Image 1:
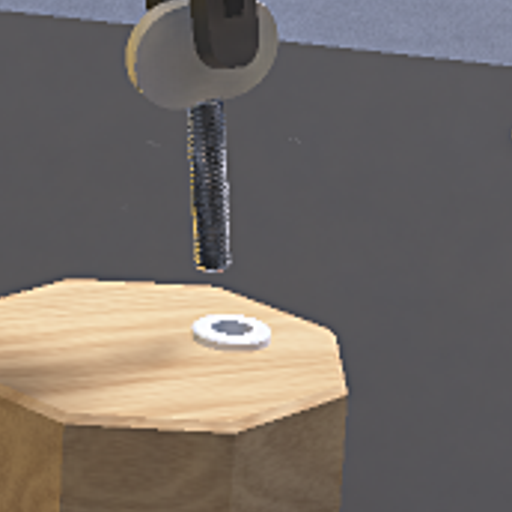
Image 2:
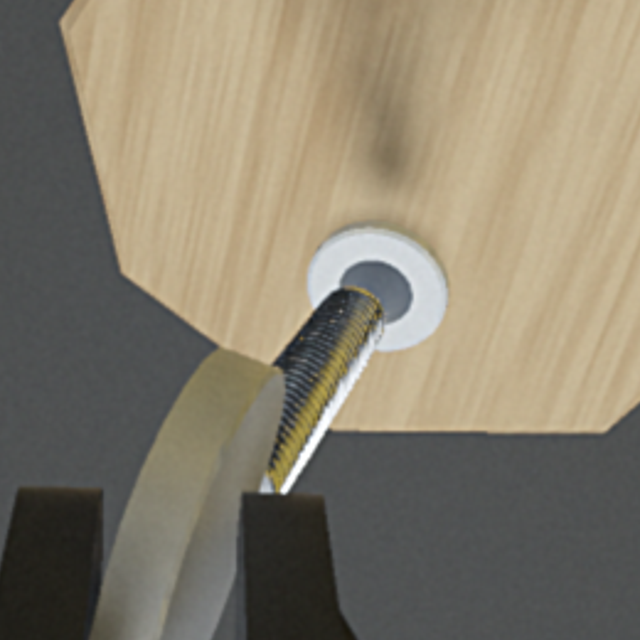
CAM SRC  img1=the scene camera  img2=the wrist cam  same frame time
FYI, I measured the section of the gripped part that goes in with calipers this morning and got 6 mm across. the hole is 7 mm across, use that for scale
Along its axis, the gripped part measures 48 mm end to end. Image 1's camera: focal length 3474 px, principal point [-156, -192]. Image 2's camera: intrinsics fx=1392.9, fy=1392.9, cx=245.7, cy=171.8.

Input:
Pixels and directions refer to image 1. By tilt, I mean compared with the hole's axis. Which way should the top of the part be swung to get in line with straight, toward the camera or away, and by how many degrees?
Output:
Away from the camera, 9°
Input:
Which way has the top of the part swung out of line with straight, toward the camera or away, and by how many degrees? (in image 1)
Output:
Toward the camera, 9°
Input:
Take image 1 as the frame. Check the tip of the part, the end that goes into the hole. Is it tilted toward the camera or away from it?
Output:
Away from it
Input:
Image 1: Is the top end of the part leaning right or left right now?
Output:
Left
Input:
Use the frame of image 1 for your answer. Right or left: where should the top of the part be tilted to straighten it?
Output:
right
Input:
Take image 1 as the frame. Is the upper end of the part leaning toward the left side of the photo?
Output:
Yes
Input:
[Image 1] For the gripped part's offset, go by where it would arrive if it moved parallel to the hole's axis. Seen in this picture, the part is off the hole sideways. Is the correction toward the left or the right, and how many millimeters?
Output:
Toward the right, 3.6 mm
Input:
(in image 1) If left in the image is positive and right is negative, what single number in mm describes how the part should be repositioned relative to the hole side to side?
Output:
-3.6 mm
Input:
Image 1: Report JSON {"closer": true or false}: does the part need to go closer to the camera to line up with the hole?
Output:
{"closer": false}
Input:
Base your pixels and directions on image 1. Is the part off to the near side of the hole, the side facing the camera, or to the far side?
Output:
near
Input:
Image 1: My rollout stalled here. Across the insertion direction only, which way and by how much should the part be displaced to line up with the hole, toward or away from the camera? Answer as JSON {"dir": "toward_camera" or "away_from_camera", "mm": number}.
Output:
{"dir": "away_from_camera", "mm": 2.7}
